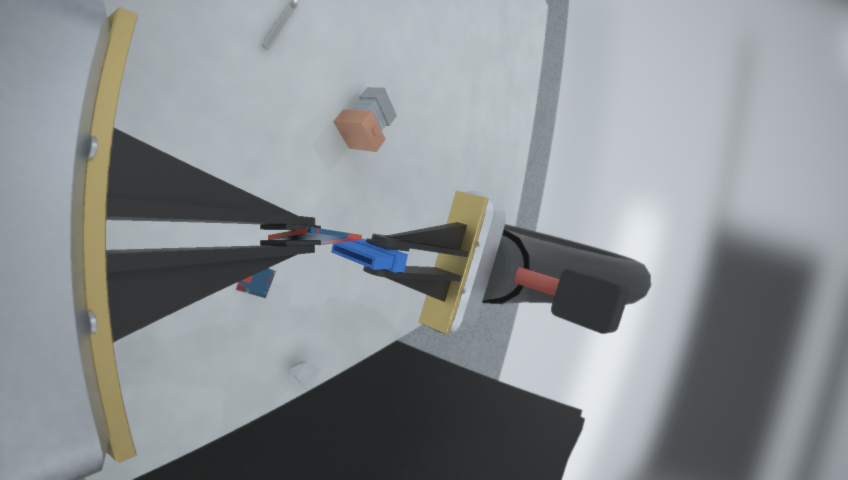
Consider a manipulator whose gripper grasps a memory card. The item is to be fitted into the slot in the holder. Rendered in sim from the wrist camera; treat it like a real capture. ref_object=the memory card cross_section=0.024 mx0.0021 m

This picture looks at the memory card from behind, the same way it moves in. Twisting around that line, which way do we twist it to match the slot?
Clockwise.
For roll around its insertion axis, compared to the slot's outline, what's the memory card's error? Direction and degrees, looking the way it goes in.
Counterclockwise 22°
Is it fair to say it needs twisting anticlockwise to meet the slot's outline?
No
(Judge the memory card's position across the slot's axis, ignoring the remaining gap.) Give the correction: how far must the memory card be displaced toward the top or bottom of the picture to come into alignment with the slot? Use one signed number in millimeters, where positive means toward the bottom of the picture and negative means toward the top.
+6 mm
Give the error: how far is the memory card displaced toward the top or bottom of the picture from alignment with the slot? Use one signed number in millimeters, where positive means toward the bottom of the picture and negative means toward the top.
-6 mm
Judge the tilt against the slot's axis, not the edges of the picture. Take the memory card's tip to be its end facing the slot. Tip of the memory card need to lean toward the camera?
Yes
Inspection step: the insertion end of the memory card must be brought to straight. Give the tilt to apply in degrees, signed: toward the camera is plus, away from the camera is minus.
5°
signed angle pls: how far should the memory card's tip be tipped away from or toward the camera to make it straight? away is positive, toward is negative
-5°
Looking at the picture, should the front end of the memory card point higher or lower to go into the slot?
higher
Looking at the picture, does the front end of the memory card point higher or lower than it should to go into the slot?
lower
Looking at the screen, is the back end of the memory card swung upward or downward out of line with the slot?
upward
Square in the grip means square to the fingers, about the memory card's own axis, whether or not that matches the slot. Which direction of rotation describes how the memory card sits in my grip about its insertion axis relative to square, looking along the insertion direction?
Counterclockwise
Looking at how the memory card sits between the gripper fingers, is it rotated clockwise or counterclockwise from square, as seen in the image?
Counterclockwise
